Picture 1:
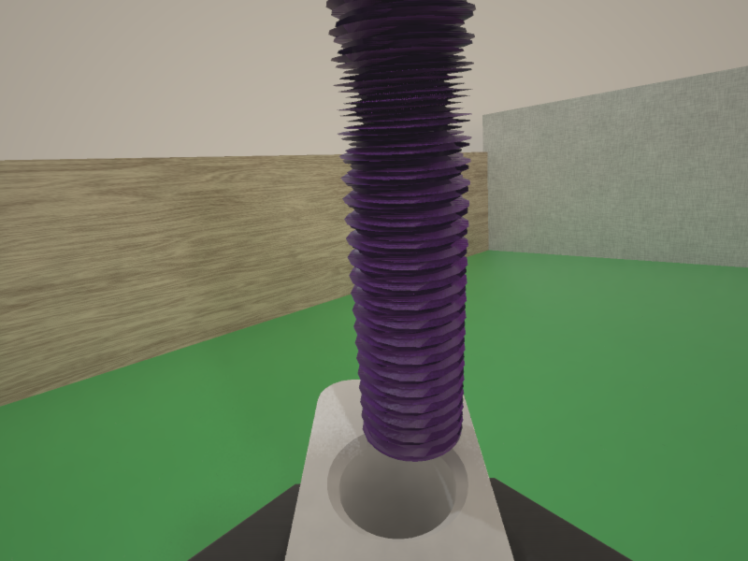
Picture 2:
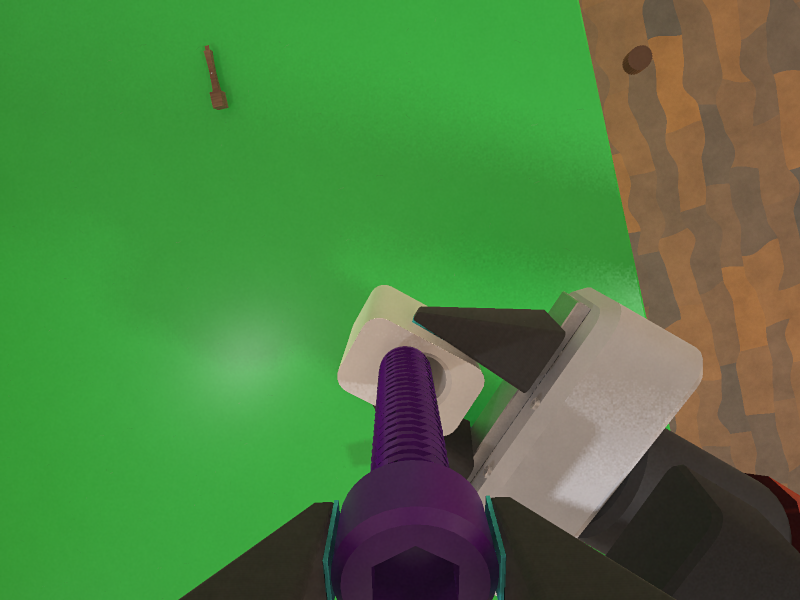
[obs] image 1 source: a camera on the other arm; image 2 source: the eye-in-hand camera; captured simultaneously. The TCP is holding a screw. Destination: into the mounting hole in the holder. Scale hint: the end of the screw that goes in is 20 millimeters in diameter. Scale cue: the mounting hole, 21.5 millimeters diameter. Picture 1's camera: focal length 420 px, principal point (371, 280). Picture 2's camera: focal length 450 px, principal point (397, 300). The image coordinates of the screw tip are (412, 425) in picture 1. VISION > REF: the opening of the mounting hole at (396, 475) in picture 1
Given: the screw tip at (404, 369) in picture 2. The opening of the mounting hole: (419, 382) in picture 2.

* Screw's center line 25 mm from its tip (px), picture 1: (409, 313)
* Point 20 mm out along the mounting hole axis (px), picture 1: (393, 384)
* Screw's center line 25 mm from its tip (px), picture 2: (406, 400)
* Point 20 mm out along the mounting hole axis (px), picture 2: (421, 407)
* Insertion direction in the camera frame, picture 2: [0.01, -0.26, 0.97]
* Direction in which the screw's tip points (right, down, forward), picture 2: [0.00, -0.27, 0.96]
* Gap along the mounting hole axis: 3.9 mm
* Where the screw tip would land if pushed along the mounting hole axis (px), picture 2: (404, 365)
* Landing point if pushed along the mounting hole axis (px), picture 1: (412, 441)
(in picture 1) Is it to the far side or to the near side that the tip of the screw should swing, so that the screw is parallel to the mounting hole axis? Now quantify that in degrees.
1 degree to the near side
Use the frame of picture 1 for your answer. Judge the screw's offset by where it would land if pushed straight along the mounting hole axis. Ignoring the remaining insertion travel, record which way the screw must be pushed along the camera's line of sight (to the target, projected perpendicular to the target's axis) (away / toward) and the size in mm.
Toward, 8.7 mm
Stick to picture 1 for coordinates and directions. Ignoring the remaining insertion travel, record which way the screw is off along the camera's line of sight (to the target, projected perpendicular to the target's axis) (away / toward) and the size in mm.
Away, 8.7 mm
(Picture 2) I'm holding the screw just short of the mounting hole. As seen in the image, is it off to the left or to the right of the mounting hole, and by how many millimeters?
To the left, 5.3 mm
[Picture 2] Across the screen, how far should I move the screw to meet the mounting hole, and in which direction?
5.3 mm to the right
